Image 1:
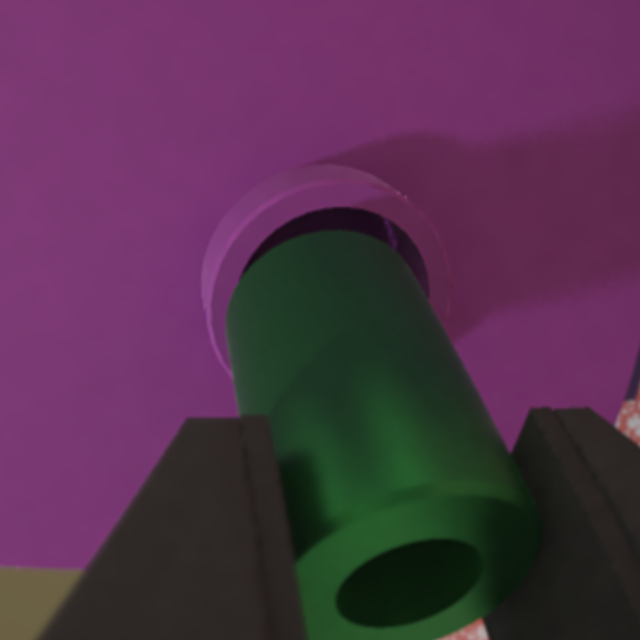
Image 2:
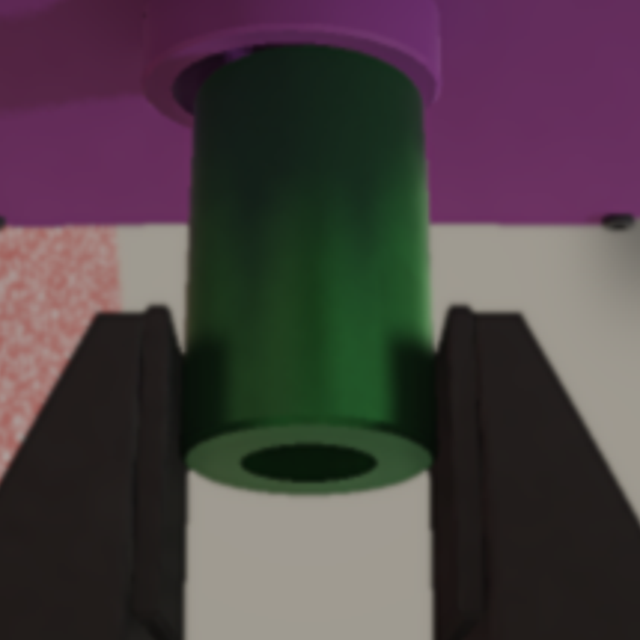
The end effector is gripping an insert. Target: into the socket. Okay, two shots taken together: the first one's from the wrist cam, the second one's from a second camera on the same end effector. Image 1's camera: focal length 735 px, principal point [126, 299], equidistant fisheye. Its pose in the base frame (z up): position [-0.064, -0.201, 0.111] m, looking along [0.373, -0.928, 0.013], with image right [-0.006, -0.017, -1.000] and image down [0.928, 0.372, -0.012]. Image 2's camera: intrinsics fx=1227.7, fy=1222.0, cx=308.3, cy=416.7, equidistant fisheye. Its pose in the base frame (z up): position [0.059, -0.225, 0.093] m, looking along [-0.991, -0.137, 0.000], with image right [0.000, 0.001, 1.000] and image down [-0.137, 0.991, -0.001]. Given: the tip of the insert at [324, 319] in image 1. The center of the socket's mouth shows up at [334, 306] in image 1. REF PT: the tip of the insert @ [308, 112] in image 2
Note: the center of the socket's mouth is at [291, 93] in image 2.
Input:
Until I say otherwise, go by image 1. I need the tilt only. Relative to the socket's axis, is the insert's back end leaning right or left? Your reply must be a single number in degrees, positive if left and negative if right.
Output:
0
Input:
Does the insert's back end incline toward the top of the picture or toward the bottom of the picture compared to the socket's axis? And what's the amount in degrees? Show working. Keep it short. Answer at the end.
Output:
Tip at [324, 319]
30 mm back along its center line: [407, 578]
If it were straight, that would be at [429, 515]
The difference has a component of 70.8 px toward the bottom of the picture
At about 12.32 px/mm, that's 70.8 / 12.32 = 5.7 mm
Its back end leans asin(5.7 / 30) = 11° that way, so its tip points toward the top of the picture
Answer: down, 11°
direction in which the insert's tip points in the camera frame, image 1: [0.02, -0.54, 0.84]
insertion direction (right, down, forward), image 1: [0.02, -0.37, 0.93]
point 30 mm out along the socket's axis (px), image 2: [290, 445]
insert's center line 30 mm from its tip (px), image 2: [308, 454]
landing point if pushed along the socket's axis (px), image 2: [308, 90]
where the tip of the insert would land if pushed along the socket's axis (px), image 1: [319, 311]
